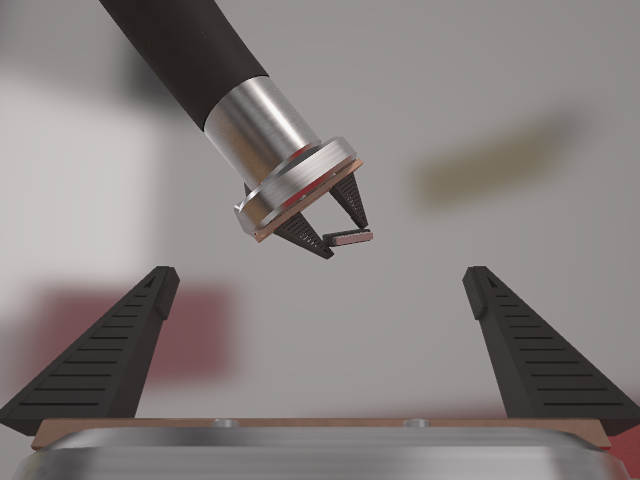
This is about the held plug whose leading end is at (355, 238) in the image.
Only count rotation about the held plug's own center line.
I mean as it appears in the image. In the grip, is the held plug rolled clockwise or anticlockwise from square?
clockwise
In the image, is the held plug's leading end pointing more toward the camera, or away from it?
toward
